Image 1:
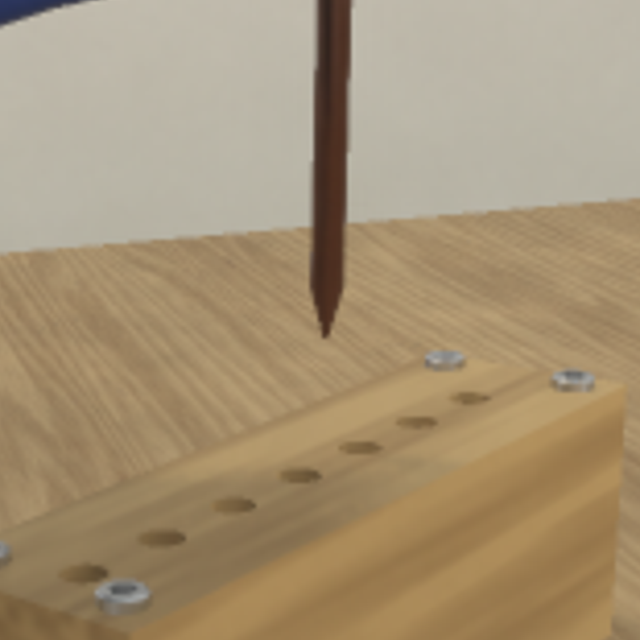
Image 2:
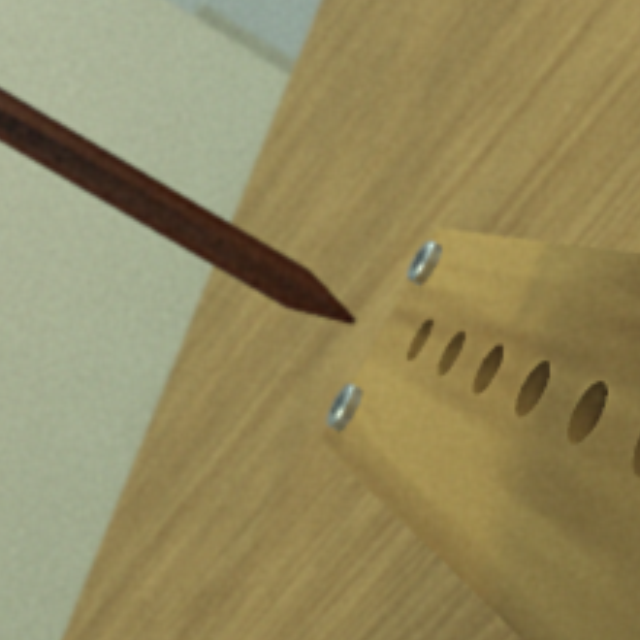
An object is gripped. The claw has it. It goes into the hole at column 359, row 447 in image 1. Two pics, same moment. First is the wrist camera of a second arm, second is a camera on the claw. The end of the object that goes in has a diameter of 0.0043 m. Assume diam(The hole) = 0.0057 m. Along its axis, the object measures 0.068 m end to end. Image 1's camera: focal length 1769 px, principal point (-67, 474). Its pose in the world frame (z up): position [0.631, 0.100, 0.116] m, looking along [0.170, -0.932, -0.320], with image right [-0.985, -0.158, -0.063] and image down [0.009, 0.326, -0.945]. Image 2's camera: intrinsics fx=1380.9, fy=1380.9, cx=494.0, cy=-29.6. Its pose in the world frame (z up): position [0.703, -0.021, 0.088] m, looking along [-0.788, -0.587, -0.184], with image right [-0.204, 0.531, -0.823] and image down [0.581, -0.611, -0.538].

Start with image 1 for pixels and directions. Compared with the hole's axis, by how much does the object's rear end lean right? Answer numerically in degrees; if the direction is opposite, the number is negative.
+1
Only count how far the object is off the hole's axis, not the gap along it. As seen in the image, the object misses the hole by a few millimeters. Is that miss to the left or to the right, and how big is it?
To the left, 4.5 mm
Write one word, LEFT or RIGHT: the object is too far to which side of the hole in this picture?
LEFT
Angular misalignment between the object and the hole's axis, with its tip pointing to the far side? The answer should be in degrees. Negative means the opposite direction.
-1
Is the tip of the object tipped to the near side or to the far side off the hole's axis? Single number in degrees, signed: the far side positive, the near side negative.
-1
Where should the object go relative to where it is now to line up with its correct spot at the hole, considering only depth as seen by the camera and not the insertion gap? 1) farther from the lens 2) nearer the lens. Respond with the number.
1
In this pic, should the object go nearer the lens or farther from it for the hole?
Farther
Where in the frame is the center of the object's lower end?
(325, 337)
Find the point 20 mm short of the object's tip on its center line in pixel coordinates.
(329, 183)
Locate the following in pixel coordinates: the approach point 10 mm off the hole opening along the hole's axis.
(360, 375)
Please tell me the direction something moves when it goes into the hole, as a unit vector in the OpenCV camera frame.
[0.06, 0.95, 0.32]
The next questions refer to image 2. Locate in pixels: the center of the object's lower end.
(354, 322)
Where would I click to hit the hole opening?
(488, 369)
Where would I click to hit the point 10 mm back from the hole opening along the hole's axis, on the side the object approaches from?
(407, 321)
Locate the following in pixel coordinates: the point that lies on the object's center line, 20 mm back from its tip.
(177, 218)
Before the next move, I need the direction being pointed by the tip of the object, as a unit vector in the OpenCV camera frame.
[0.83, 0.54, 0.16]
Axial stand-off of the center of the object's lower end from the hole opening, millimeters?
15.7 mm
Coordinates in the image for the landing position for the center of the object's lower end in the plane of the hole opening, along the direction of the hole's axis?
(487, 399)
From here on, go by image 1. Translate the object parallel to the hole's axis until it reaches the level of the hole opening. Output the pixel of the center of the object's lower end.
(324, 452)
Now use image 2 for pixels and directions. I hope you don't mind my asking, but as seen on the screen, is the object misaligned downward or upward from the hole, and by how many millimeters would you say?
Downward, 2.6 mm
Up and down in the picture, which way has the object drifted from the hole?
Down
